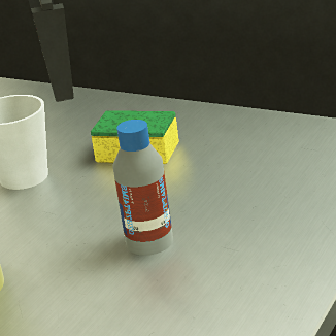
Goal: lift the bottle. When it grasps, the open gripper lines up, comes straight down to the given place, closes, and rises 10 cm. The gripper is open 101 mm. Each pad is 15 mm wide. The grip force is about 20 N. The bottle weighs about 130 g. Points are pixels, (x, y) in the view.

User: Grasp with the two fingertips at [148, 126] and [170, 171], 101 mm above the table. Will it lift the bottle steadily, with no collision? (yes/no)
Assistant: no
